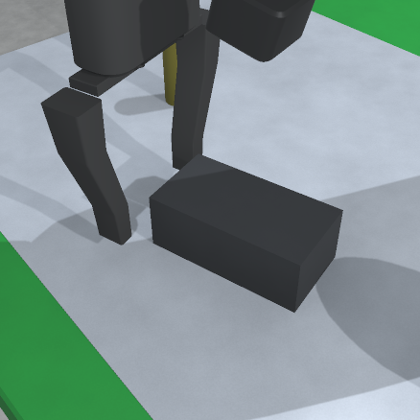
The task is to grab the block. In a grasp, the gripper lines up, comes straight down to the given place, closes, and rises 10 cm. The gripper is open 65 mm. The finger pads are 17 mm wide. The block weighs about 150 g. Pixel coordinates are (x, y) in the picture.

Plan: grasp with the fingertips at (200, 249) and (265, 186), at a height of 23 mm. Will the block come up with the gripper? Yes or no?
Yes
